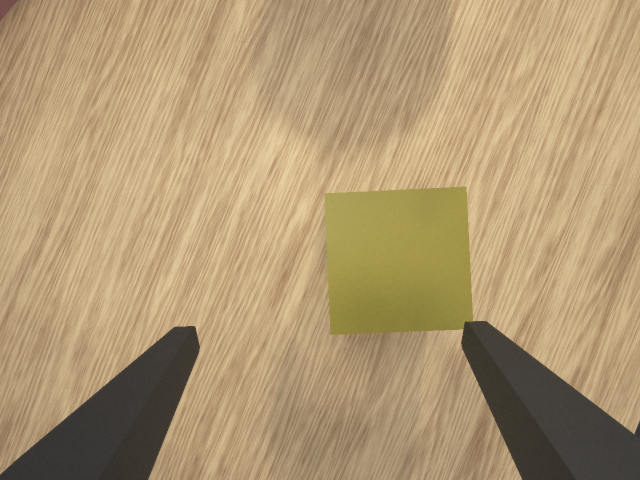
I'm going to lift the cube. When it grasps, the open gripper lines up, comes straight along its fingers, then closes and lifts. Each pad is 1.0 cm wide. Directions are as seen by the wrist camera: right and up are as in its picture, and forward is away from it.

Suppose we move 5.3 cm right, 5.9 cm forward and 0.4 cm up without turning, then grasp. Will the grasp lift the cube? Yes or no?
No

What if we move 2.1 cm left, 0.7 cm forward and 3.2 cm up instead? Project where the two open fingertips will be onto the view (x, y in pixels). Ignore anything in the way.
(143, 236) and (392, 231)

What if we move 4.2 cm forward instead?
(231, 309) and (423, 306)
